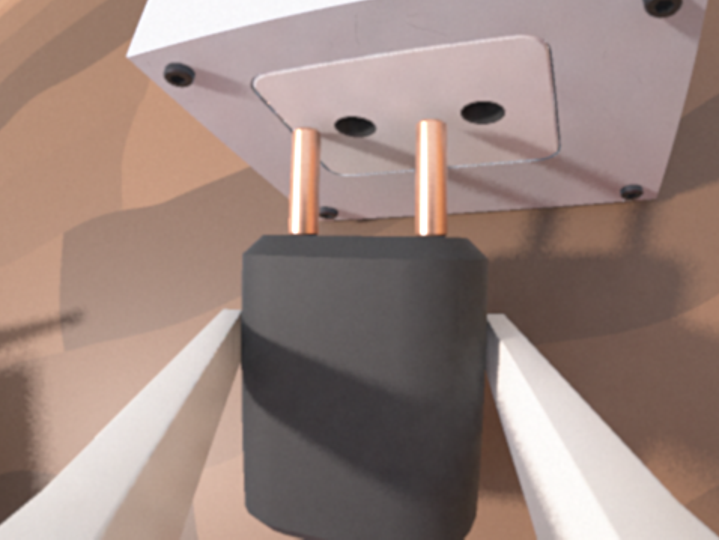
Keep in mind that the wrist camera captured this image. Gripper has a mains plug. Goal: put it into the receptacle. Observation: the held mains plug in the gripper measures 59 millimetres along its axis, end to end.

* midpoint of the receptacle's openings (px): (417, 120)
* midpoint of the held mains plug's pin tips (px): (366, 125)
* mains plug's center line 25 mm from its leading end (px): (363, 302)
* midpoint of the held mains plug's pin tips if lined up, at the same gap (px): (416, 126)
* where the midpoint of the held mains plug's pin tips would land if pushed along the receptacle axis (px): (367, 119)

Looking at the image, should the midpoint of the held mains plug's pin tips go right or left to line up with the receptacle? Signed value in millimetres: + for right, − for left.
+7

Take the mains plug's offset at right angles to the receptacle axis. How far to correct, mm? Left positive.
-7 mm

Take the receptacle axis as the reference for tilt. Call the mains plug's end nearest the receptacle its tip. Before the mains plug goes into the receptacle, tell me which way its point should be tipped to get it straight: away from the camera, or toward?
Away

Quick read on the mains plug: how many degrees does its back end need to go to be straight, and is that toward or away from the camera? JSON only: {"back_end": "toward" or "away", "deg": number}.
{"back_end": "toward", "deg": 17}

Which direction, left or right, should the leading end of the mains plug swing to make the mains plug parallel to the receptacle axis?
right

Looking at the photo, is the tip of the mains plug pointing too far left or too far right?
It's pointing too far left.

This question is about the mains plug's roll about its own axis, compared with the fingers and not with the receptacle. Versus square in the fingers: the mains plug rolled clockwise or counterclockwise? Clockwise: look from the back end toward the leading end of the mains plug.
counterclockwise

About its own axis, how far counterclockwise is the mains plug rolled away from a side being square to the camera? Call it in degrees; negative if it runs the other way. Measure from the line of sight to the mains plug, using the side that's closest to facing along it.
+20

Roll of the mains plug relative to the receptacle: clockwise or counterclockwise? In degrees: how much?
1 degree clockwise
